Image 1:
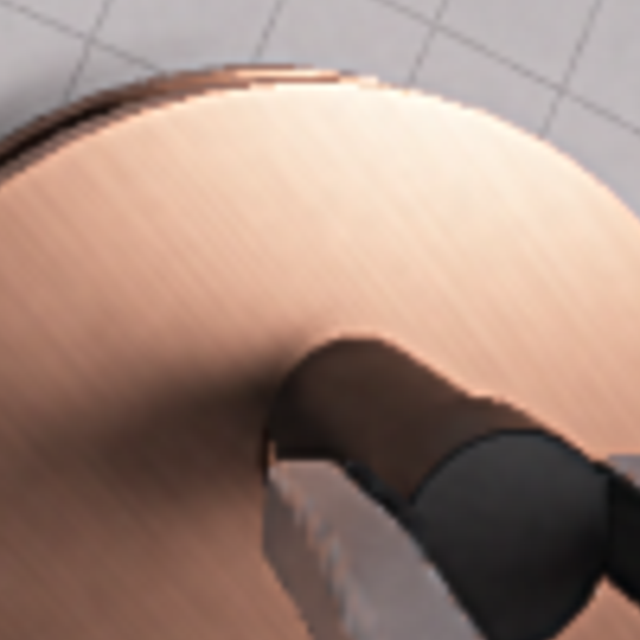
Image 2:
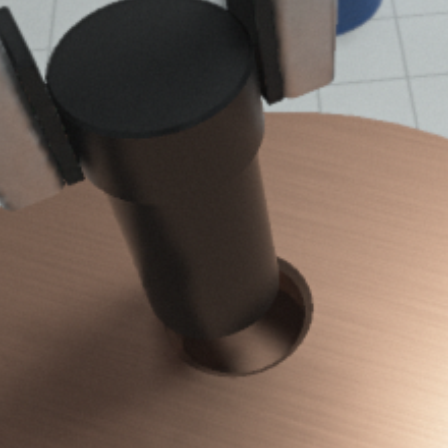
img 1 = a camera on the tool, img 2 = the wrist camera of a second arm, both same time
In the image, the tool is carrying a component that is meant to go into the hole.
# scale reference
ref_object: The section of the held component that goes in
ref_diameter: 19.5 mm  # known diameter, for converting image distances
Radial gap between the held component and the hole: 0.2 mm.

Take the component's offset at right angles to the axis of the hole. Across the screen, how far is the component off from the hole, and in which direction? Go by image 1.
1.7 mm to the left
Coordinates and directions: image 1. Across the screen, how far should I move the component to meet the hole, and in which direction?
1.7 mm to the right
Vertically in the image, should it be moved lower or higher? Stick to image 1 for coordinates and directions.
Lower
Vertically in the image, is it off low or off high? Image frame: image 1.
High
